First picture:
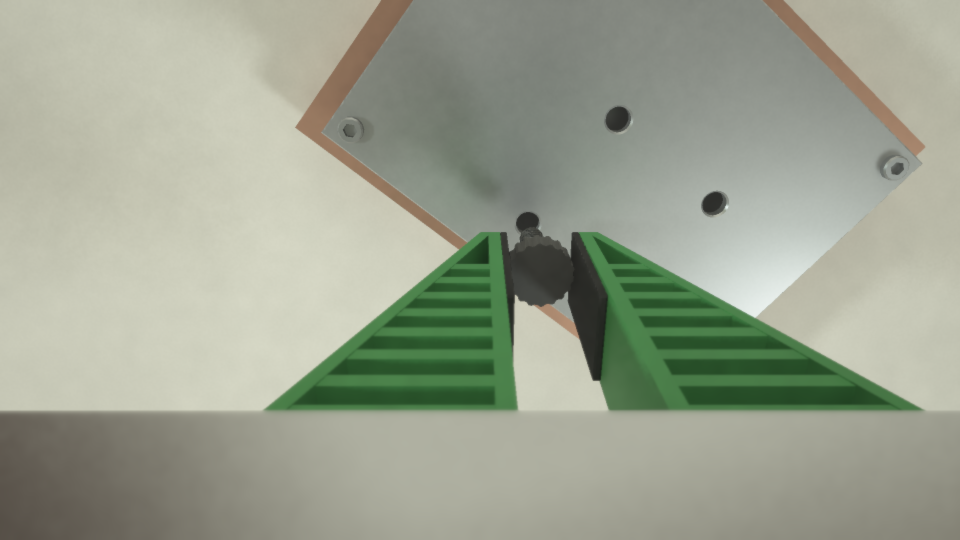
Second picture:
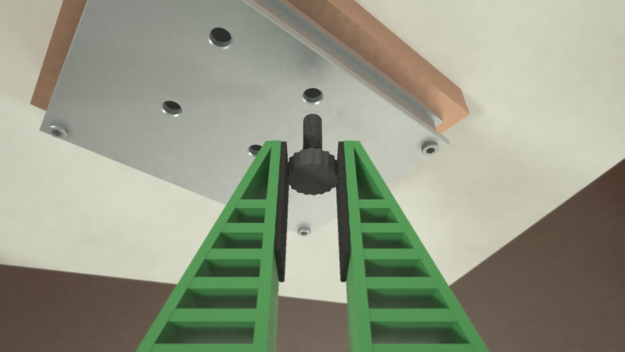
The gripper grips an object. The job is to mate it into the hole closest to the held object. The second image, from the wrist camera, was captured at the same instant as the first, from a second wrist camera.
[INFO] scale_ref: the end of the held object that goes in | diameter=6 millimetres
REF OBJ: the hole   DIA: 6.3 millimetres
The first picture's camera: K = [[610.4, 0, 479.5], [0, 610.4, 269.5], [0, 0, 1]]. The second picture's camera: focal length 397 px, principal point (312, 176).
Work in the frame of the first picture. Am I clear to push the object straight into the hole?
Yes. It's lined up and straight, so slide it straight in.

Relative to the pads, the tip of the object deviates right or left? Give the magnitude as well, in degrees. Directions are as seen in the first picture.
0°
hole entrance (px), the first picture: (528, 224)
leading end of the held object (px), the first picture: (531, 238)
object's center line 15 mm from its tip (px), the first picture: (536, 260)
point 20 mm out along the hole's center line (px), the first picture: (534, 250)
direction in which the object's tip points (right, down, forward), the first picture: [0.00, -0.38, 0.93]
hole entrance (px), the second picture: (312, 96)
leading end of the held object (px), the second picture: (312, 120)
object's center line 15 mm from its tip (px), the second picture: (312, 155)
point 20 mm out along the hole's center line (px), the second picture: (312, 139)
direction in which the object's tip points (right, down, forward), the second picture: [0.00, -0.78, 0.63]
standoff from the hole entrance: 11 mm
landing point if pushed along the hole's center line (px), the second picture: (312, 96)
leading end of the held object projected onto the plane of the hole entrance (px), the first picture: (528, 224)
